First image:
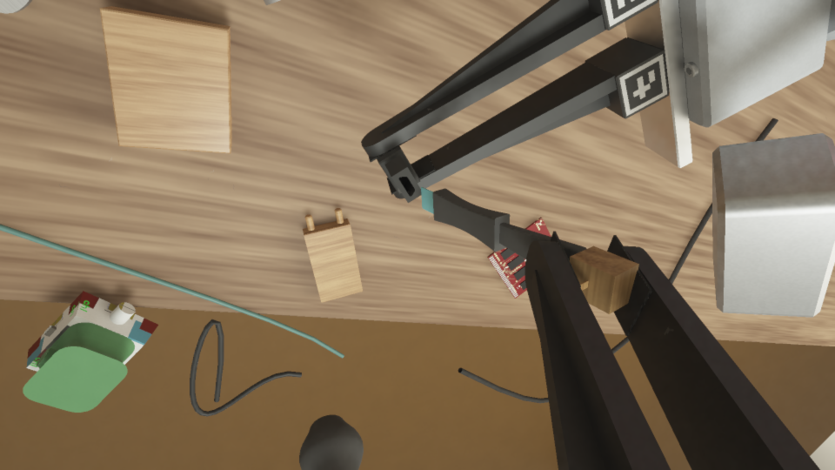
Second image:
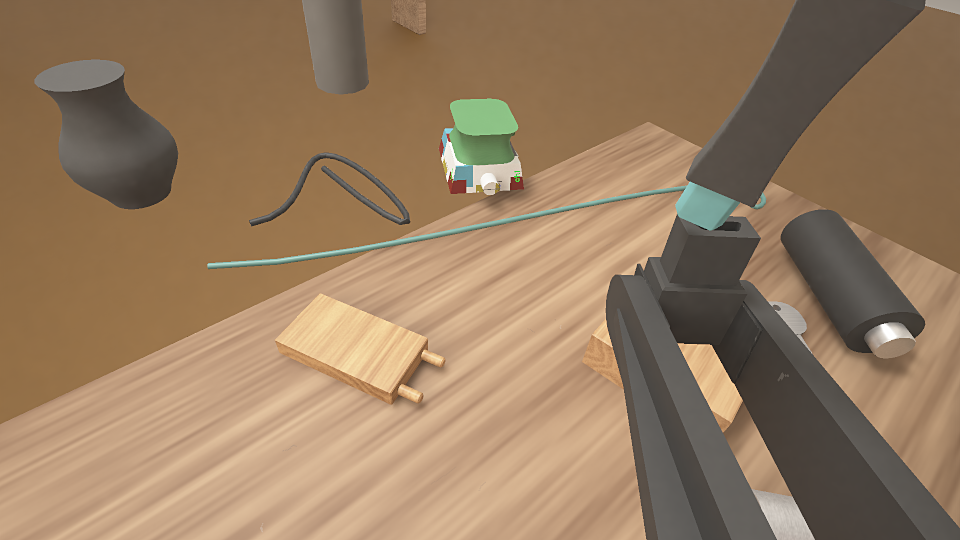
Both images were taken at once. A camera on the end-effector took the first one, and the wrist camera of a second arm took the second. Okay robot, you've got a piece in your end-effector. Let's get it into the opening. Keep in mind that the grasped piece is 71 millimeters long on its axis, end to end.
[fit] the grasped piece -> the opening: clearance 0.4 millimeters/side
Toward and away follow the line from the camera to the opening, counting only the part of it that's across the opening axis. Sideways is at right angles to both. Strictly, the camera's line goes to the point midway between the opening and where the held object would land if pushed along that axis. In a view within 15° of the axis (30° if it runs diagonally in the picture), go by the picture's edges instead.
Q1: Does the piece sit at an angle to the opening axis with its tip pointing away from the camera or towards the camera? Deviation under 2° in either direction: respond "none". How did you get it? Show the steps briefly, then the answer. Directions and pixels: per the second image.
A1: If it were straight, the piece would be seen about 60° from end-on
It's seen about 43° from end-on
Its tail end leans 60 - 43 = 17° towards the camera, so its tip points away from the camera
Final answer: away
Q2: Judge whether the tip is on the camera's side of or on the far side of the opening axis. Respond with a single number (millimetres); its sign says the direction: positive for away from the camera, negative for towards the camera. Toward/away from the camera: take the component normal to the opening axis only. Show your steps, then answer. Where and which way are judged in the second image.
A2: The second image: tip at (696, 219), opening at (718, 225)
The first image: tip at (423, 197), opening at (407, 185)
Let g be the gap along the axis, d the offset away from the second image's camera, and s the offset to the right in the second image
s ≈ -3.3 mm
In the second image it looks -0.2 mm out along the axis: 0.87 g + 0.49 d + 0.01 s = -0.2
In the first image it looks 2.7 mm across the axis (right is positive): -0.88 d + 0.48 s = 2.7
Solving: g = 2.5 mm, d = -4.9 mm
Final answer: -4.9
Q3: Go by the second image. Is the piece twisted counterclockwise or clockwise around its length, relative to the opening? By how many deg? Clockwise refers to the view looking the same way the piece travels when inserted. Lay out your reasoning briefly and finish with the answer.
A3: Across its tip, its midline runs from (673, 210) to (718, 229)
Matched to the opening, that would run from (673, 218) to (719, 220)
So it's rolled about 28° clockwise
Final answer: clockwise, 28°
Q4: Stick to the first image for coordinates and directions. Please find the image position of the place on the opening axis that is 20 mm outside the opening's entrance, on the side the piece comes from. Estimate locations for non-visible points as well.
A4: (425, 215)
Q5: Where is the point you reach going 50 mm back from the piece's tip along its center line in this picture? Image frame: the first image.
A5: (541, 251)
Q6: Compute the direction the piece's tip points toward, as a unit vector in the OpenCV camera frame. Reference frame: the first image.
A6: [-0.54, -0.32, 0.77]
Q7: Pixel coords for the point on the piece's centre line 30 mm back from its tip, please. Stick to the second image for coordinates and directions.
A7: (821, 45)
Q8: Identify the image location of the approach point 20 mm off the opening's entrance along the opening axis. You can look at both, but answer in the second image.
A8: (771, 104)
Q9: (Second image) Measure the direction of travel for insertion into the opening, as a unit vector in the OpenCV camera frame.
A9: [-0.05, 0.76, 0.64]
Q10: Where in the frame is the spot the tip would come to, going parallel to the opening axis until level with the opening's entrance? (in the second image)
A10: (690, 233)
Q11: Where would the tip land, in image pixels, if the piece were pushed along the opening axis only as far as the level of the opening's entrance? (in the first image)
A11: (421, 193)
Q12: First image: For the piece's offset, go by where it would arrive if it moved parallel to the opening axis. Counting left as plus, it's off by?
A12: -2.6 mm
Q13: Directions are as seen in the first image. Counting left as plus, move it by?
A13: 2.6 mm
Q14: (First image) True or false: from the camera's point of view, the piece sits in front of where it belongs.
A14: False
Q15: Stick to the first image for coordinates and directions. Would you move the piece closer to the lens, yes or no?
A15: Yes
